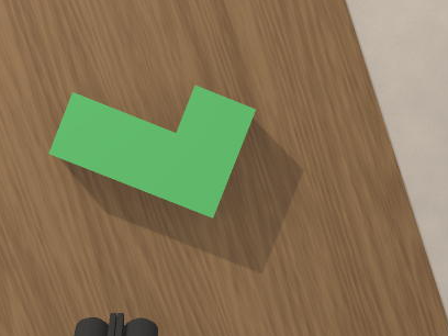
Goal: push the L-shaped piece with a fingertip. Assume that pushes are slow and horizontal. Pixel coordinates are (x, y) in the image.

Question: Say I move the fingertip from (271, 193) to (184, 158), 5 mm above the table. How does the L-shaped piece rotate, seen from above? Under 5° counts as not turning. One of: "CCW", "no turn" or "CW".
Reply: no turn
